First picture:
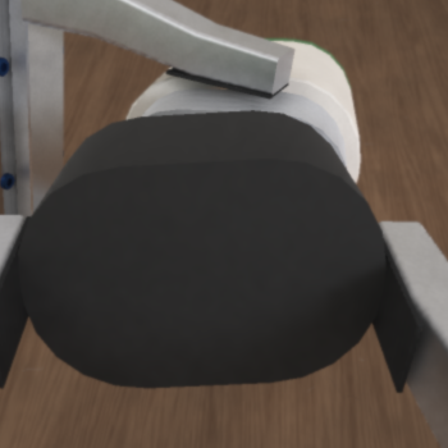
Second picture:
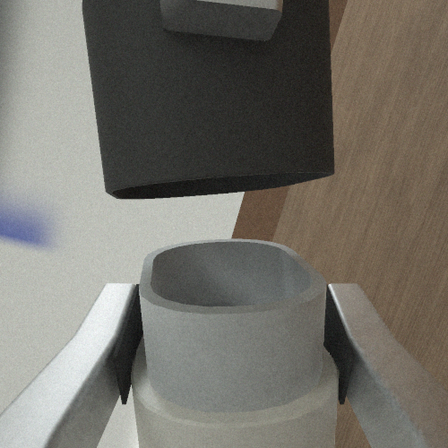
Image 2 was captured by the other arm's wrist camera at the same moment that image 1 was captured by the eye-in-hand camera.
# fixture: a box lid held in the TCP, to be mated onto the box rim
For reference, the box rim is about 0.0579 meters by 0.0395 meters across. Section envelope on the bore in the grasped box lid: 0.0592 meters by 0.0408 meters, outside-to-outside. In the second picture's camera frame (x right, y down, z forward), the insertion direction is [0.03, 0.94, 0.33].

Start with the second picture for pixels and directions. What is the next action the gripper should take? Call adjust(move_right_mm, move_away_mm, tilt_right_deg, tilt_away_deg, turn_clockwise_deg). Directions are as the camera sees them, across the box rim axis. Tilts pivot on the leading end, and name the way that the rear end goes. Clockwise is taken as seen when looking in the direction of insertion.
adjust(2.4, 2.8, 3, -9, 3)
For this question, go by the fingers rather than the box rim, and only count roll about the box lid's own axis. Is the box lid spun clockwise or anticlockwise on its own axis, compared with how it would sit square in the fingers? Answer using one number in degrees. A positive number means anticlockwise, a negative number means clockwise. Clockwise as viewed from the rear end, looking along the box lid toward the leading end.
5
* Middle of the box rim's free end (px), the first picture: x=226, y=191
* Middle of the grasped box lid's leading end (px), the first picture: x=203, y=212
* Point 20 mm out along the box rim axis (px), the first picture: x=213, y=227
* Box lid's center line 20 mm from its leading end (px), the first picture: x=202, y=254
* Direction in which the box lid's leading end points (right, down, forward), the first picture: [0.00, -0.42, 0.91]
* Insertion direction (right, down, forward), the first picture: [0.17, -0.45, 0.88]
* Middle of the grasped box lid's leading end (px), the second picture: x=212, y=188
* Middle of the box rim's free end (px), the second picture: x=225, y=266
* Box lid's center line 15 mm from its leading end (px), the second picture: x=206, y=116
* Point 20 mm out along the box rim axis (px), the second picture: x=222, y=180
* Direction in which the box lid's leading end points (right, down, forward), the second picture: [0.08, 0.98, 0.18]
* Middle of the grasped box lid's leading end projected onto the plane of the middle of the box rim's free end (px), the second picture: x=215, y=270
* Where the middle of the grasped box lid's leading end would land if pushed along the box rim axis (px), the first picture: x=216, y=180
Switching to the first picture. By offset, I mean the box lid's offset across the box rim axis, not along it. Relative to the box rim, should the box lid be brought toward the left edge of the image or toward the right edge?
It should be brought toward the right edge.
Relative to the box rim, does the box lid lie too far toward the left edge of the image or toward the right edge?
It lies too far toward the left edge.
